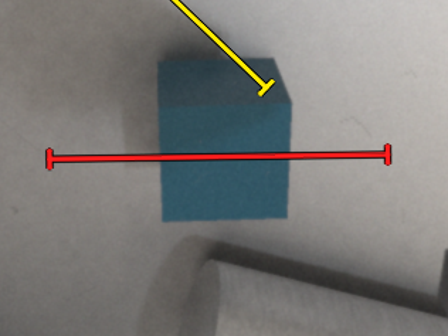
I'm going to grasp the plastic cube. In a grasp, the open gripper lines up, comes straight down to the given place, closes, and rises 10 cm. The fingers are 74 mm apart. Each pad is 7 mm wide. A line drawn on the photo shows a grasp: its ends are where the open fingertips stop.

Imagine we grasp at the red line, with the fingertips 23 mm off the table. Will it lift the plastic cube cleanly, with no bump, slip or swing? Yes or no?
Yes
